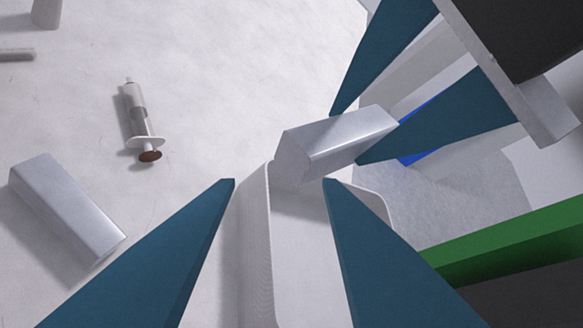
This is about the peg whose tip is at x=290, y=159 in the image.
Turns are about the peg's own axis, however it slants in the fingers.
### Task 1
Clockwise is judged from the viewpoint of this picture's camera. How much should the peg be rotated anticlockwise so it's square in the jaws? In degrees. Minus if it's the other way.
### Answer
-17.1
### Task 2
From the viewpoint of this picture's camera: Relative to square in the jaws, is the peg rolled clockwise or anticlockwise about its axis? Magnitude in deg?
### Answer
Anticlockwise, 17.1°
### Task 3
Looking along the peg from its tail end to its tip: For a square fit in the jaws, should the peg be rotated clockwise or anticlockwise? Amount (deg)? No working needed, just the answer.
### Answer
Anticlockwise, 17.1°
